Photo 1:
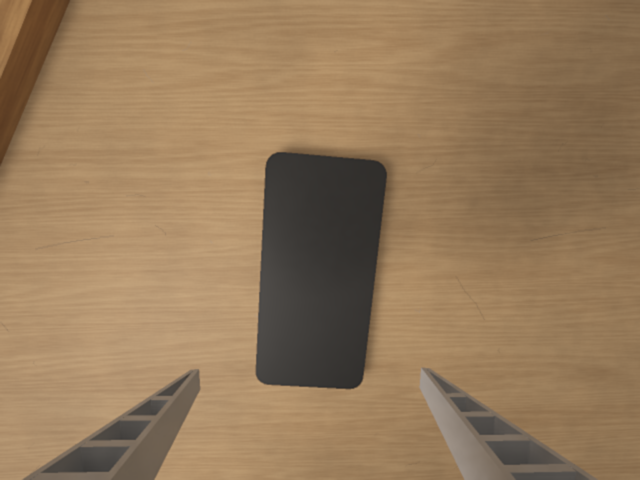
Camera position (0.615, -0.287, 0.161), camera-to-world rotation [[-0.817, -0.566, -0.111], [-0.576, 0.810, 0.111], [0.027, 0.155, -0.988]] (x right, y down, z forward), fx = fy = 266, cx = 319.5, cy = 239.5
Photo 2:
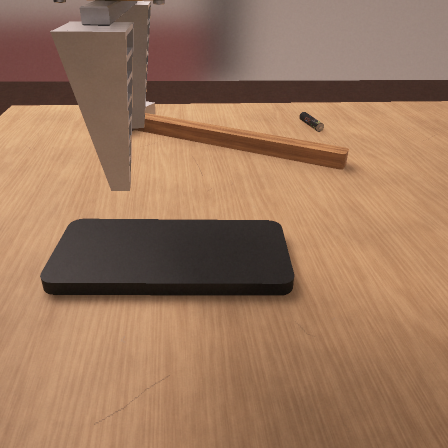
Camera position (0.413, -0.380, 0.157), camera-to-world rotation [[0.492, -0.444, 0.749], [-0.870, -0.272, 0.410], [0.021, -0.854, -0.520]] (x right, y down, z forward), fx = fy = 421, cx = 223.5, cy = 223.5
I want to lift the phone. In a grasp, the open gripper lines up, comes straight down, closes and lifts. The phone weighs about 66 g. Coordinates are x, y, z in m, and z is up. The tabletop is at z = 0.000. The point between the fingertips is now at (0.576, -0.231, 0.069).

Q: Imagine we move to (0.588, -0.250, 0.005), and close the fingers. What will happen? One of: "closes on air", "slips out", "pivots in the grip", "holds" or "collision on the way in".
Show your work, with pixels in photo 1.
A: Open fingertips: (244, 273) and (383, 274)
Their height above the table: 0.005 m
Way in: clear.
The fingers overlap it by 0.003 m from their tips.
Width at the pads: 0.068 m
Once gripped, the pads press on it head-on.
Weight: about 66 g
Center of mass: (317, 277), 0.003 m horizontally from the middle of where it's gripped
The pads can hold that.
Answer: holds
